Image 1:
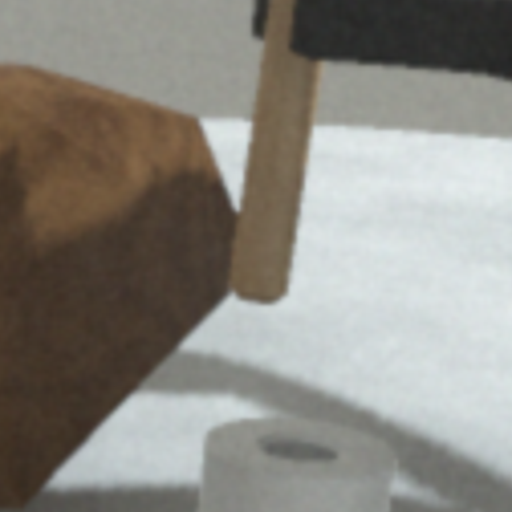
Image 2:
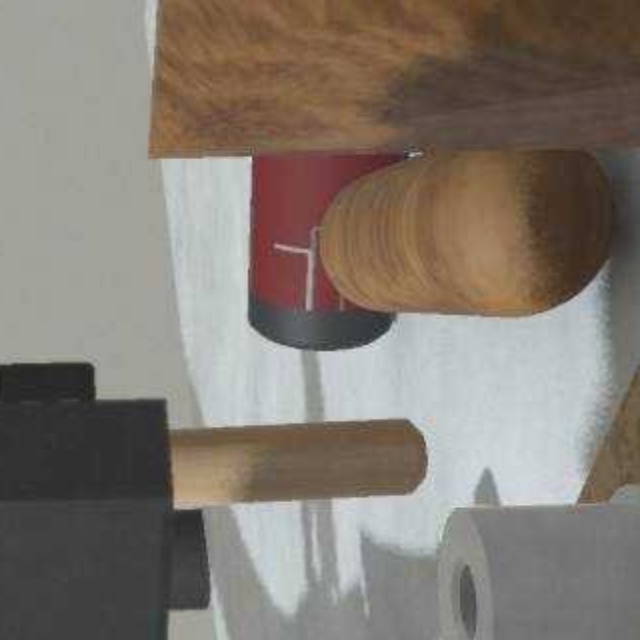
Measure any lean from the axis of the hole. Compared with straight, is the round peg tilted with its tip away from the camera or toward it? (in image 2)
It's tilted with its tip away from the camera.
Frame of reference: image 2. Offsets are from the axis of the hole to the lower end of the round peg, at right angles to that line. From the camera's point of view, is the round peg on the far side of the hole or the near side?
The near side
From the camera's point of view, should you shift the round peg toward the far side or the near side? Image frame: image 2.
The far side
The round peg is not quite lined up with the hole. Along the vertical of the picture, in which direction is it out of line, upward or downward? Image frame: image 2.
Upward
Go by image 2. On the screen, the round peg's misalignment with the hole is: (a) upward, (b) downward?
(a) upward
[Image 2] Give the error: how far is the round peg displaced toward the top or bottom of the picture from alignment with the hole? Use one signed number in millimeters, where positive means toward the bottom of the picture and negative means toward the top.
-15.5 mm
